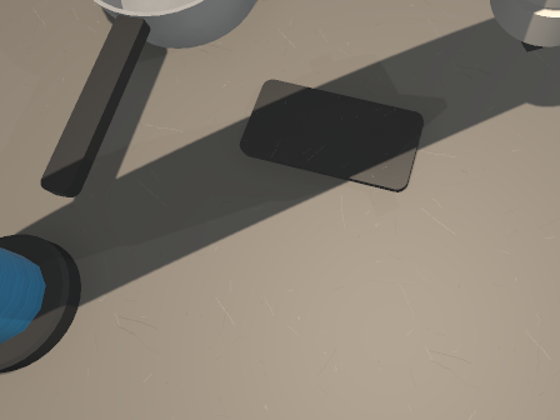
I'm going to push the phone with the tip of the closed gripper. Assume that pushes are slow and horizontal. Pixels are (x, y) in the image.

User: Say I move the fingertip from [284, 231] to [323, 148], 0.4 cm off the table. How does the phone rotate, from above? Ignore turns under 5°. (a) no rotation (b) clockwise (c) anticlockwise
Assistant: a
